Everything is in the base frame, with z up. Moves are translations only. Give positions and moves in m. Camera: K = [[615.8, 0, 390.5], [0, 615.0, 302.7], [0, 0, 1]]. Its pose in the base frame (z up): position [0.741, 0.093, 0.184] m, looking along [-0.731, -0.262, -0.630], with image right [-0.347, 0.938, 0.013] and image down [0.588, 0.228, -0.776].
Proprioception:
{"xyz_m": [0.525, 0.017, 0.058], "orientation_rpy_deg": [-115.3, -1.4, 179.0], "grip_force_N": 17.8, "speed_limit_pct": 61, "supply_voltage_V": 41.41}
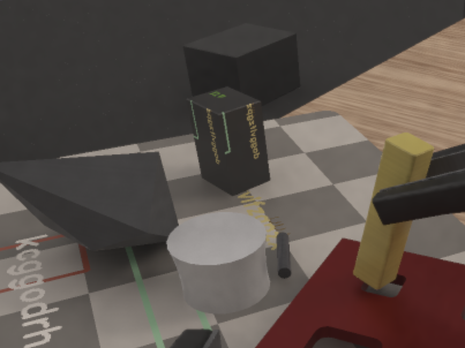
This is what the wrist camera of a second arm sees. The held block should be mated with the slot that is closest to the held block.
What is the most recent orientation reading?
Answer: [-115.3, -1.4, 179.0]

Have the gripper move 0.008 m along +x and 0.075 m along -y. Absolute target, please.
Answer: [0.533, -0.058, 0.058]
